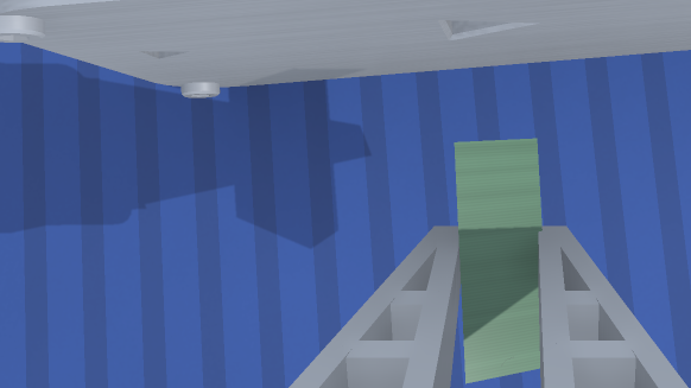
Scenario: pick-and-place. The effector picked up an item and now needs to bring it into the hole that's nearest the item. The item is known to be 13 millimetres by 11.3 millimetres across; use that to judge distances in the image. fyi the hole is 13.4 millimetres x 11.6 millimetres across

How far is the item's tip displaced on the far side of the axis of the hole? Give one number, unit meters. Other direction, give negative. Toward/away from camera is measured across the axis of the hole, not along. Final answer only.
+0.0001
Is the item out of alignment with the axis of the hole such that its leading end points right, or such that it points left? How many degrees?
right, 1°
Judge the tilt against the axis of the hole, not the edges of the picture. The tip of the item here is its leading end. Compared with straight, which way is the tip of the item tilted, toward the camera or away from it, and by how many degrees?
Toward the camera, 3°
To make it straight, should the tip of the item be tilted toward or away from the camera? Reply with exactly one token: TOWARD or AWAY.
AWAY
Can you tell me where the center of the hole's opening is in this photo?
[475, 28]
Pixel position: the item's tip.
[483, 141]
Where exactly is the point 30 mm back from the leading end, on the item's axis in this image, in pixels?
[494, 358]
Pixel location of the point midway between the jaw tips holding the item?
[500, 241]
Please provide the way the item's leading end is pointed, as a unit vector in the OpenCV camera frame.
[-0.05, -0.99, 0.09]
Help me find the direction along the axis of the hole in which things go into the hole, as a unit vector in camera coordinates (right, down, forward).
[-0.08, -0.99, 0.14]
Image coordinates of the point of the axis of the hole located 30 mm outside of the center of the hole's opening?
[491, 240]
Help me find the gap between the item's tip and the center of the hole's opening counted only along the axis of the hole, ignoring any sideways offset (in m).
0.0162 m
